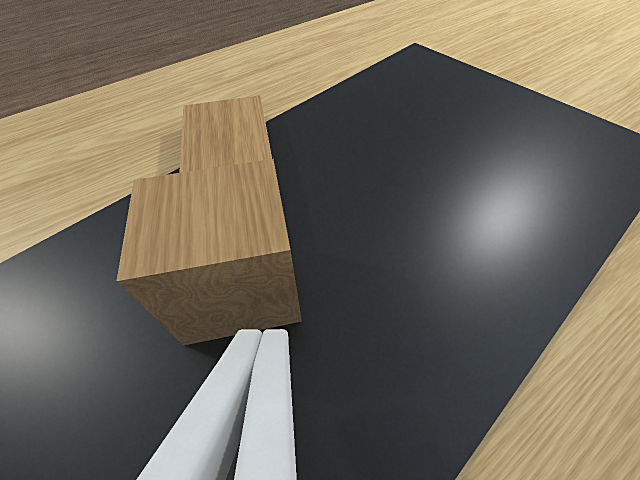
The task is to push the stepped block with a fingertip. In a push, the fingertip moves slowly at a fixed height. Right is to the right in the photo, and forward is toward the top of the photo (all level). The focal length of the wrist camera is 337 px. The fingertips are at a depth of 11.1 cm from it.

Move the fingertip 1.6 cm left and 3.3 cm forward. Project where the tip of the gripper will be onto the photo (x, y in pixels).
(229, 264)

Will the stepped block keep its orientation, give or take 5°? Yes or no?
Yes

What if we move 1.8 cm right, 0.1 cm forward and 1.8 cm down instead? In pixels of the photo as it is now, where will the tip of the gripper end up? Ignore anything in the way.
(318, 362)

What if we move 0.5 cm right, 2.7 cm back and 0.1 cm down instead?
(272, 446)

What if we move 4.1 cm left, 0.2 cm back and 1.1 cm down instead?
(152, 366)

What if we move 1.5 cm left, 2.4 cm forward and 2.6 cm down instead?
(244, 314)
